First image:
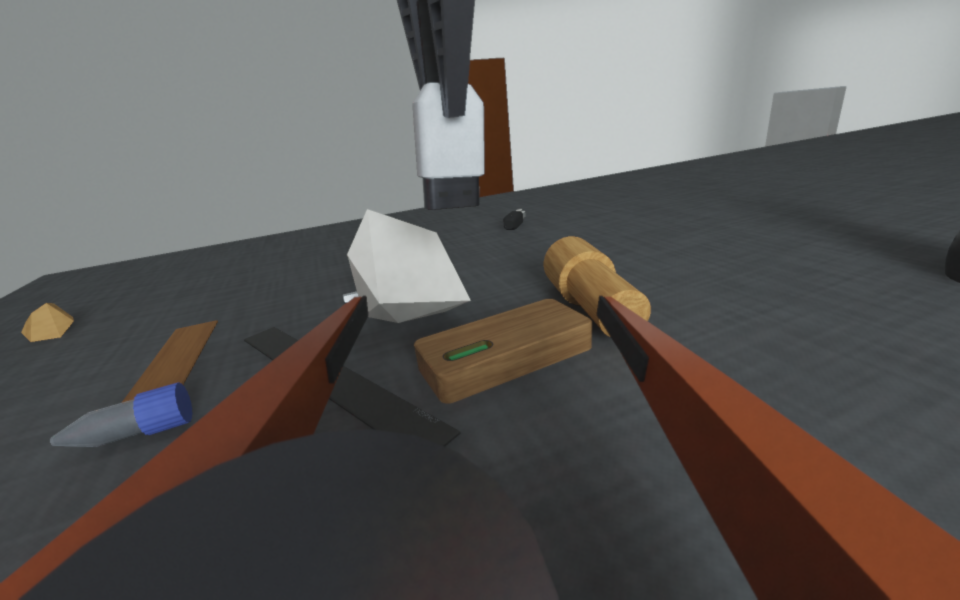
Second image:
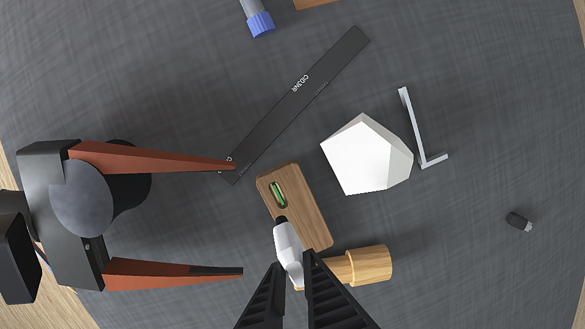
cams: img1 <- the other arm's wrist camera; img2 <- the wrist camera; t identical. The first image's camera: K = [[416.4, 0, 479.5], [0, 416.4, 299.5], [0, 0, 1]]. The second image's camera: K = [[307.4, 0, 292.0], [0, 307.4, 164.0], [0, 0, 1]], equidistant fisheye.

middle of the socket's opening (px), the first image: [468, 350]
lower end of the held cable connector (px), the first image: [452, 206]
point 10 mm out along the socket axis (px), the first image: [465, 330]
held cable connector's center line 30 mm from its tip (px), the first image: [449, 125]
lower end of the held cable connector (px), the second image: [286, 230]
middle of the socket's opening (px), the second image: [278, 195]
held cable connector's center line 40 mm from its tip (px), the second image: [297, 270]
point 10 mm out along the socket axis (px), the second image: [279, 199]
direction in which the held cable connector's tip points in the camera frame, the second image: [-0.14, -0.30, 0.94]
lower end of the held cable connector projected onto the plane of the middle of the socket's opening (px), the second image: [281, 196]
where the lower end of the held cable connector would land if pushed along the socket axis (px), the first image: [470, 347]
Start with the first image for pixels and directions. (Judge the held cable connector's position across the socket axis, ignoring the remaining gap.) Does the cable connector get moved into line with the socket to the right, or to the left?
left
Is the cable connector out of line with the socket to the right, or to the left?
right
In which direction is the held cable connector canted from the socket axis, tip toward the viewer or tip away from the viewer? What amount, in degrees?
toward, 3.0 deg
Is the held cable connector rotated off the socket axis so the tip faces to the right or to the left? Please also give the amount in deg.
left, 5.2 deg
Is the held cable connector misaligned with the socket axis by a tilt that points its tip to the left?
yes
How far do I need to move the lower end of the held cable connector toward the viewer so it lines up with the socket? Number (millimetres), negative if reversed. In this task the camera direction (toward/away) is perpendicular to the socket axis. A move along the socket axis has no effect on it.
2.2
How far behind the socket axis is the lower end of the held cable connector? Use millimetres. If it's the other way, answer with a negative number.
2.2
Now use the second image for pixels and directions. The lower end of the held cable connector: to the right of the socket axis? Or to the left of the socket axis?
right
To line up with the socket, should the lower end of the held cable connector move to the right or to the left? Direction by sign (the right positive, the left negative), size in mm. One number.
-2.1
